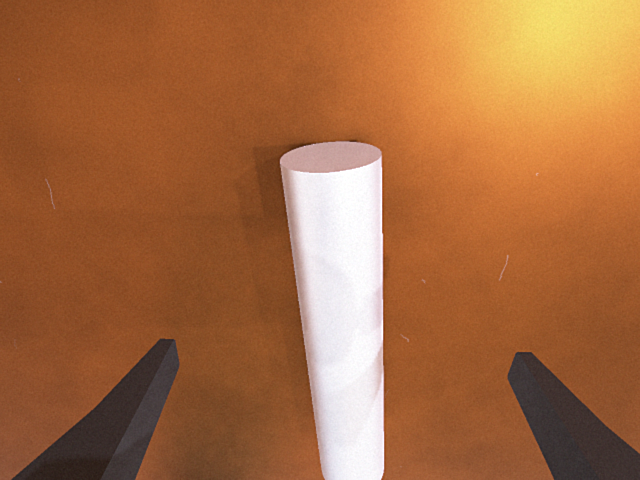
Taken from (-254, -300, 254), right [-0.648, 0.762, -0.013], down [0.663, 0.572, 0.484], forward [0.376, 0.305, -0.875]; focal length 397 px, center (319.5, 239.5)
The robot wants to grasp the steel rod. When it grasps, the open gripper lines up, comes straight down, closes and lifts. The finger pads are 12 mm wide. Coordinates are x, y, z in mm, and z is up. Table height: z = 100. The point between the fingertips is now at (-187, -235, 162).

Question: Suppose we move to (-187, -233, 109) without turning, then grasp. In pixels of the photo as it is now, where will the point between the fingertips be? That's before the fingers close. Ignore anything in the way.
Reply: (342, 269)

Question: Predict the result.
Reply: It swings in the fingers, since they grip too far from its center of mass.

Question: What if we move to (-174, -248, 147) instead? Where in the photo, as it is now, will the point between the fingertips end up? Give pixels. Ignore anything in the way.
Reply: (289, 328)

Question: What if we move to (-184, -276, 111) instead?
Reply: (258, 217)

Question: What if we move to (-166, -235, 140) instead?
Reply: (304, 345)

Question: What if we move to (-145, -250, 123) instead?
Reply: (247, 327)

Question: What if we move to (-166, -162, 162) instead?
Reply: (447, 477)

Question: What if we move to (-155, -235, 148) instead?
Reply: (286, 377)

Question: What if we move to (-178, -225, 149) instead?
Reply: (345, 356)

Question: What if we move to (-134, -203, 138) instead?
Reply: (313, 418)
